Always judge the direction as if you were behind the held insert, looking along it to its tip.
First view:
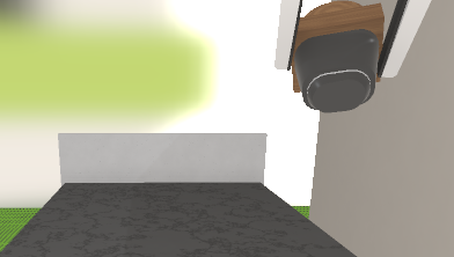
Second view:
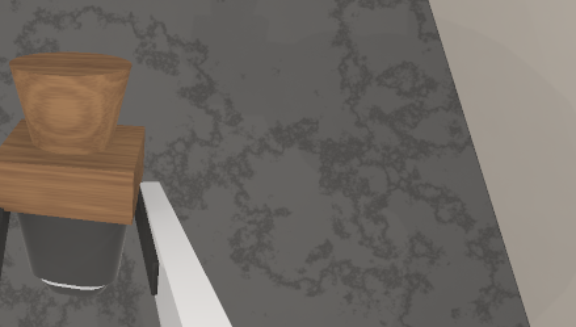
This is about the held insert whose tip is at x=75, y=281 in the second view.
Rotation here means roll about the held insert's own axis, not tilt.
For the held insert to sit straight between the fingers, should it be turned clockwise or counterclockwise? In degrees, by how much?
14° counterclockwise
